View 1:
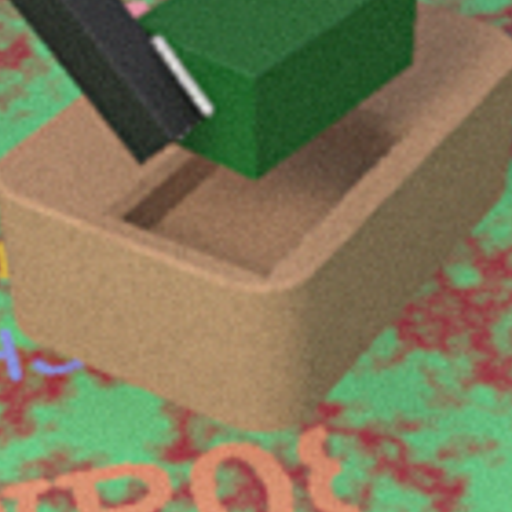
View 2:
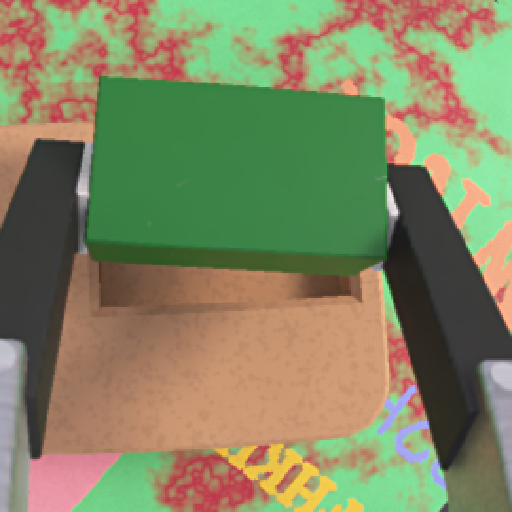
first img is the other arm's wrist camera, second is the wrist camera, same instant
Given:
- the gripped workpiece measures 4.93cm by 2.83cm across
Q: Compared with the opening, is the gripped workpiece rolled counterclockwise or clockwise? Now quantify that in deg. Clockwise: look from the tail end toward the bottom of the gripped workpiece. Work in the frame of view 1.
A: 6 deg clockwise

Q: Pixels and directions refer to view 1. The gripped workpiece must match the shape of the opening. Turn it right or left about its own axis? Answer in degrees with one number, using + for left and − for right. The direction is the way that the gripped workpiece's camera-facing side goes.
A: -6

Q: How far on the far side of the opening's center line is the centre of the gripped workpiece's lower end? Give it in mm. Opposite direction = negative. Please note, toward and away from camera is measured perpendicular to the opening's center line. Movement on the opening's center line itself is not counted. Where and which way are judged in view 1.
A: -0.4

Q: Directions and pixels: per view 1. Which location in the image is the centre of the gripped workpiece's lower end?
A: [278, 96]

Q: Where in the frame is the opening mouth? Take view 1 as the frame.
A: [265, 168]

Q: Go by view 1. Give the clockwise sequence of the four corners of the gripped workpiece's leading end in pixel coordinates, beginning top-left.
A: [138, 127], [298, 19], [410, 66], [255, 182]

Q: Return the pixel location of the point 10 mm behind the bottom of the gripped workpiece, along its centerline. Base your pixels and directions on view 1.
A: [277, 49]

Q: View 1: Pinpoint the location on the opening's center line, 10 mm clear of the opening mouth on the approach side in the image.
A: [265, 125]

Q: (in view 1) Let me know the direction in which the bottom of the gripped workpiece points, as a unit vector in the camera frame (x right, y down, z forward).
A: [-0.04, 0.70, 0.71]

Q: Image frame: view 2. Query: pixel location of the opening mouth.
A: [224, 225]

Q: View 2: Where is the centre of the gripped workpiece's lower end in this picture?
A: [227, 196]

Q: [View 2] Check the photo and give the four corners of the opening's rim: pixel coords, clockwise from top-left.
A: [95, 155], [339, 147], [353, 294], [99, 306]

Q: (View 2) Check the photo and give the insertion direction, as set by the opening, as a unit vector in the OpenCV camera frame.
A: [-0.04, 0.25, 0.97]

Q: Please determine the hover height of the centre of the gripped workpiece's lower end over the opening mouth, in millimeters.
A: 16.9

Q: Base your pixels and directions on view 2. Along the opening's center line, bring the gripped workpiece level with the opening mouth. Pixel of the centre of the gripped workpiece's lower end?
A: [218, 214]

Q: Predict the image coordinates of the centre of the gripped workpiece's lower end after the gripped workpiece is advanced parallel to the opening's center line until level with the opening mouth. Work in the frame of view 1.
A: [278, 170]
